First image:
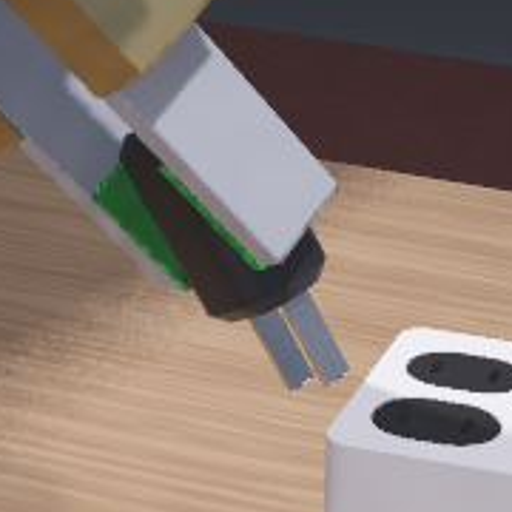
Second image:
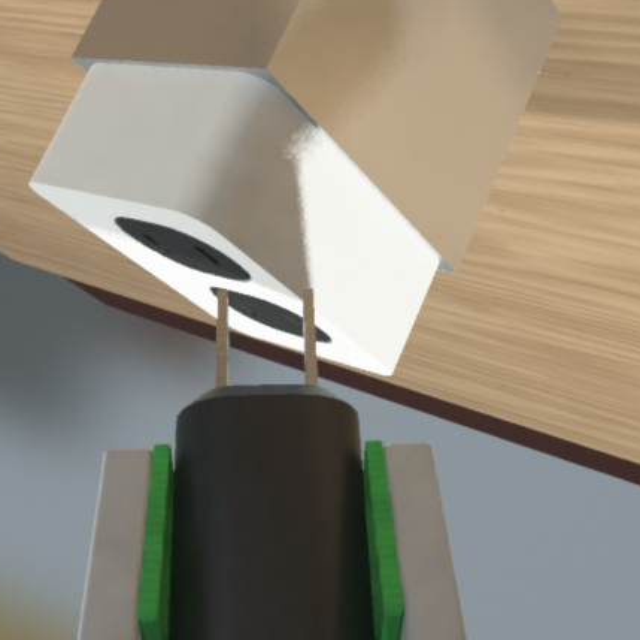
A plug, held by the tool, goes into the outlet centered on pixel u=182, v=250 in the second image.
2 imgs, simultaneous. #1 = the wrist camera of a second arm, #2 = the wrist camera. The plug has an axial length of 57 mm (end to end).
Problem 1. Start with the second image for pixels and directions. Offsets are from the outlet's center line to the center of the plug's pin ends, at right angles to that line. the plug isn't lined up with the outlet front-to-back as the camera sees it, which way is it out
forward, toward the camera
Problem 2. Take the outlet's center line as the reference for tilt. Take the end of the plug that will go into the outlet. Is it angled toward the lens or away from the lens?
Away from the lens
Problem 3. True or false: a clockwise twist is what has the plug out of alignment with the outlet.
True
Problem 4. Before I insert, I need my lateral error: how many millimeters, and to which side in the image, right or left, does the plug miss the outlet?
15.2 mm, right
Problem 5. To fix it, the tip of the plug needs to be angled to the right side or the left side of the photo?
It needs to be angled to the right side.
